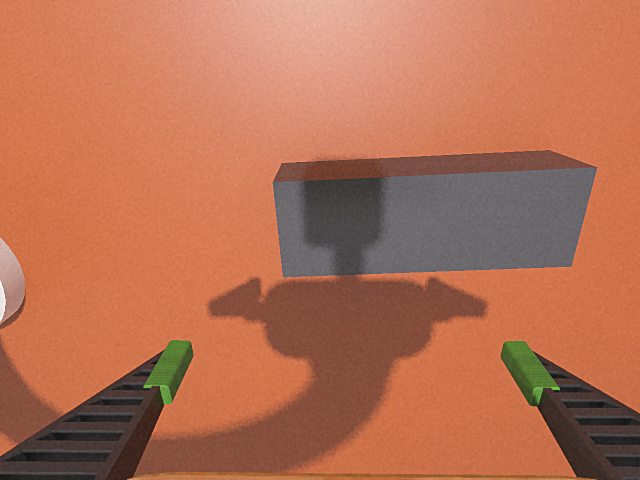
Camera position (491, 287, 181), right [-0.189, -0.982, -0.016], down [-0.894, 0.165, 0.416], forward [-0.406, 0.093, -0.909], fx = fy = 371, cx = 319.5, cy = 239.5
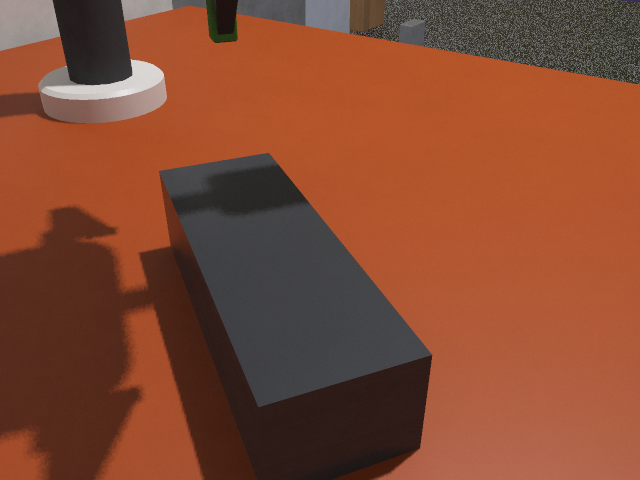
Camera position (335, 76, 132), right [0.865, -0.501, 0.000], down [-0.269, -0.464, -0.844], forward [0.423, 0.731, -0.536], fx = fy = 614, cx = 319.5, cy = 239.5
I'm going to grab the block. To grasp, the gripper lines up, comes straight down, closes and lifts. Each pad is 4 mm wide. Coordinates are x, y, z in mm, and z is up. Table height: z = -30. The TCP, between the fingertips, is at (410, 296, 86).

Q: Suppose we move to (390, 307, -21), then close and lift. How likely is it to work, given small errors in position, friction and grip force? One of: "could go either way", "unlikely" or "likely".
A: unlikely
